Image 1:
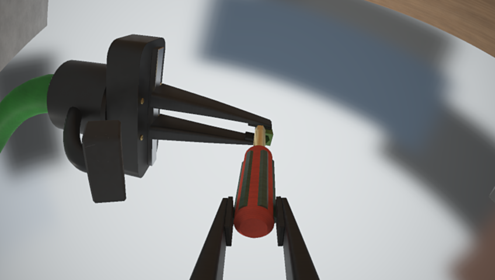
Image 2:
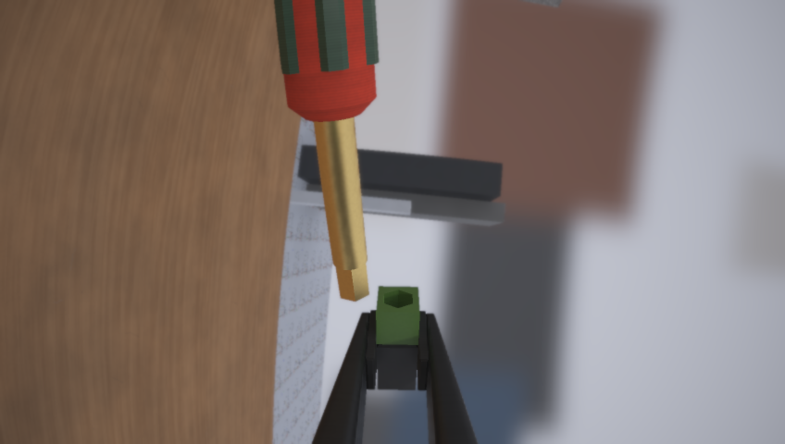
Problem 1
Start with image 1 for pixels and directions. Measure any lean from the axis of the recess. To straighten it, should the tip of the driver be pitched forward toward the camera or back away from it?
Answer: The tip should be pitched forward toward the camera.
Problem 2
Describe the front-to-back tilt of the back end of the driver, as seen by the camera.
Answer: Leaning toward the camera
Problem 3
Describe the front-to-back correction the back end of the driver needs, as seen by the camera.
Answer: Leaning away from the camera
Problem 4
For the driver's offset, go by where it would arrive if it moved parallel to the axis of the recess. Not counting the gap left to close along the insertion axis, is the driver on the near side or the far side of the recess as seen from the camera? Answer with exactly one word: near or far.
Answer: near
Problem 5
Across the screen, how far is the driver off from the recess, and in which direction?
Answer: 2.6 mm to the left
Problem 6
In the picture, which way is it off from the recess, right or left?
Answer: left
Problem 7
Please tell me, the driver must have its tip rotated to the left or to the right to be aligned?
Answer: To the left.
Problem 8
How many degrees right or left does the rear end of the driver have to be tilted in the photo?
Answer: 4° right.
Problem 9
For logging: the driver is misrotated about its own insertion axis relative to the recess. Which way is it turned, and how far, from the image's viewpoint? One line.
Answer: counterclockwise 10 degrees
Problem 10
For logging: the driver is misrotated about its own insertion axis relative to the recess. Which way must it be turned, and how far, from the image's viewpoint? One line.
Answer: clockwise 10 degrees
